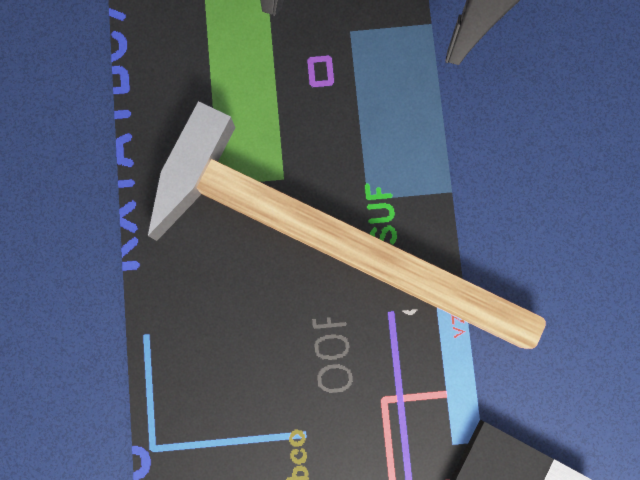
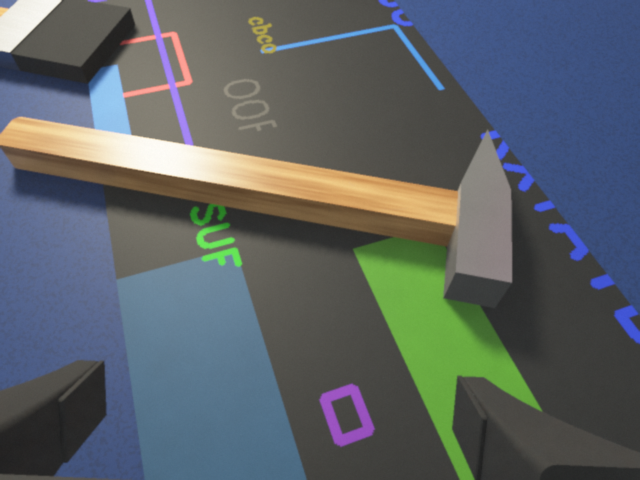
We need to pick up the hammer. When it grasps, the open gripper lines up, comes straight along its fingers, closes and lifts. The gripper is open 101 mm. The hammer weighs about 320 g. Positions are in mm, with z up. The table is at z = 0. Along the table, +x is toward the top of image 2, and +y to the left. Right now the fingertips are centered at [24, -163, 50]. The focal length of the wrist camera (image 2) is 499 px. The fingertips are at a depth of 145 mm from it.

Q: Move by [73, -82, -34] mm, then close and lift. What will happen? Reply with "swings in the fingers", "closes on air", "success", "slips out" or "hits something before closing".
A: success
